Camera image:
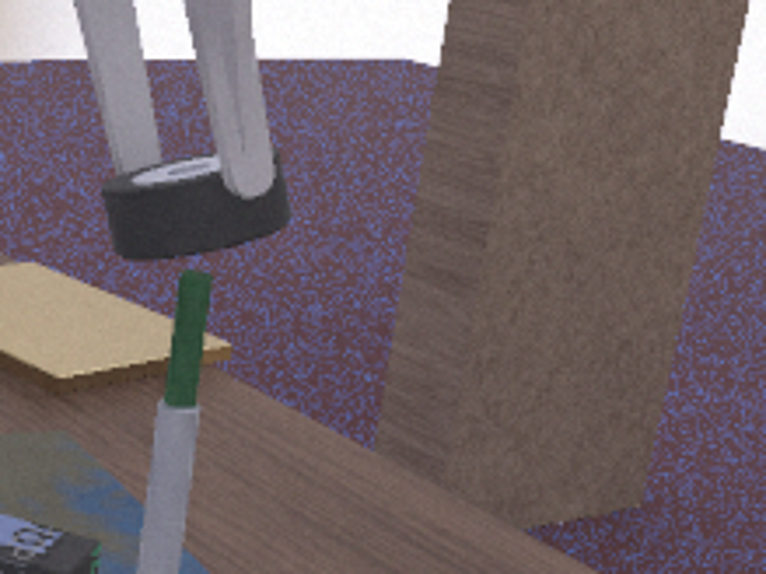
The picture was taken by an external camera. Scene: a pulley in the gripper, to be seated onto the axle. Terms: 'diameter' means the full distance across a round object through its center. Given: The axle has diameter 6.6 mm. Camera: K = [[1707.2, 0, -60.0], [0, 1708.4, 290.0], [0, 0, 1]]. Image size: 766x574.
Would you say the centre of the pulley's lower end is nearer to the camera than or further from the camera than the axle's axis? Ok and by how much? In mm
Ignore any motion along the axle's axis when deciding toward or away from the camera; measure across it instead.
Unclear from this view: probably between 15.0 mm nearer and 4.0 mm nearer. I'd look again from closer, or from another side.

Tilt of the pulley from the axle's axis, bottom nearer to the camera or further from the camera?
nearer

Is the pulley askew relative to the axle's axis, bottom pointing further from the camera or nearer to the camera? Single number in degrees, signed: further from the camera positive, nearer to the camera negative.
-3

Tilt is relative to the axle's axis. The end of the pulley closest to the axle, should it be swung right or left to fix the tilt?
It should be swung left.

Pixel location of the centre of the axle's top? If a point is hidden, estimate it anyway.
[196, 274]

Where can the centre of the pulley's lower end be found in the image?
[203, 237]

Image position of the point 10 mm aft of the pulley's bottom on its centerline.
[193, 187]

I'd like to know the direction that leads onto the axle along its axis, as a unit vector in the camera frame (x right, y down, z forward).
[-0.08, 0.95, 0.29]

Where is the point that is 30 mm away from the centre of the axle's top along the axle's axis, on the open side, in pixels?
[215, 128]

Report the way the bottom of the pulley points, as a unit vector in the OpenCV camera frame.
[0.22, 0.96, 0.18]

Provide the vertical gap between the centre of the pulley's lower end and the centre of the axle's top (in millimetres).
9.9 mm

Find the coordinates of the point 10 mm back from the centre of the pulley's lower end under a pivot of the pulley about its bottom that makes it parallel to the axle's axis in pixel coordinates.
[209, 187]

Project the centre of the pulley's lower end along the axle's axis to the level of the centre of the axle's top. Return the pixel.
[196, 285]
